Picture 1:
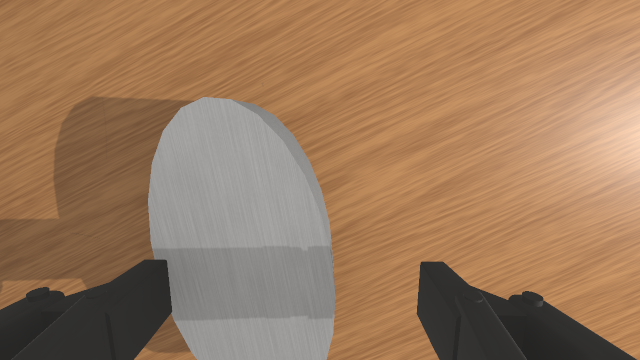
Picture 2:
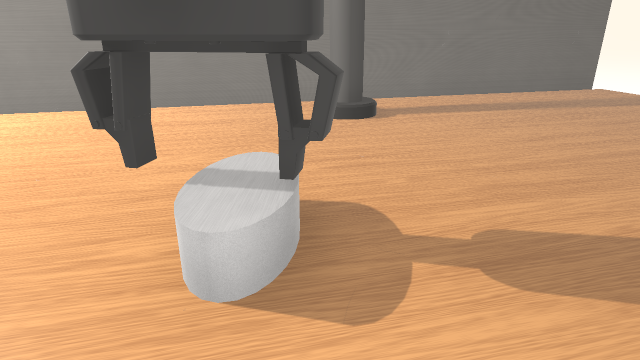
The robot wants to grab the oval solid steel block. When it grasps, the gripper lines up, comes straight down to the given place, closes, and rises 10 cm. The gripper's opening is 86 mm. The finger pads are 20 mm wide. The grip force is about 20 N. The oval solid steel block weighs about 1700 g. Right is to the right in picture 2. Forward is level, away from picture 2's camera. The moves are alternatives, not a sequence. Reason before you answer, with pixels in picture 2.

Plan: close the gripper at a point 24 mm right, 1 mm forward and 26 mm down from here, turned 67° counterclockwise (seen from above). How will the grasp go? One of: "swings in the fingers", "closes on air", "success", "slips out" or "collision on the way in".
Open fingertips: (201, 235) and (301, 186)
Their height above the table: 17 mm
Way in: a finger hits the oval solid steel block at (185, 197).
Answer: collision on the way in

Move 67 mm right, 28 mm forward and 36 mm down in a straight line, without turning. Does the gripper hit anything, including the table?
Path of the gripper's tip: (213, 167) to (328, 203)
Height above the table: 42 mm to 7 mm
After 38 mm, a finger hits the oval solid steel block at (200, 170).
Answer: Yes
